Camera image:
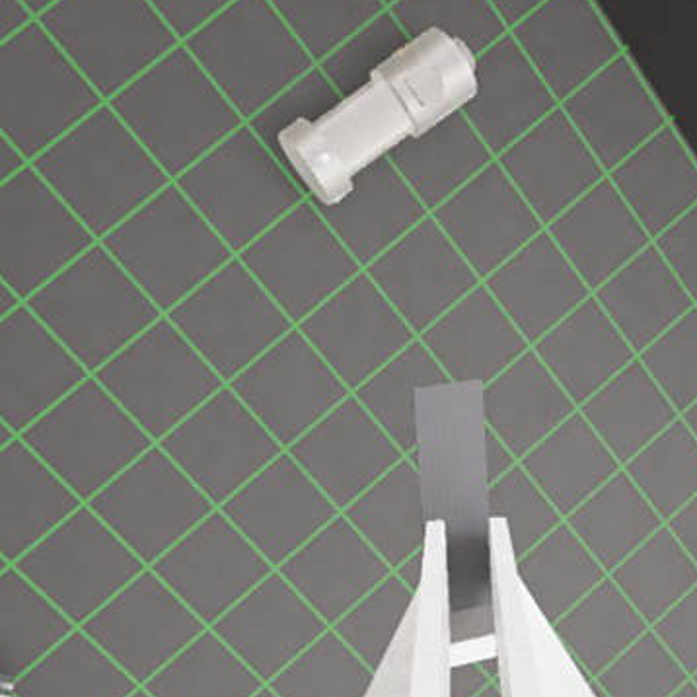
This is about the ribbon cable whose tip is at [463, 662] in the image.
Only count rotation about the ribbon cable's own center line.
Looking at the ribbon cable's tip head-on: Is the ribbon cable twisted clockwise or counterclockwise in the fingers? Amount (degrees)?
clockwise, 22°
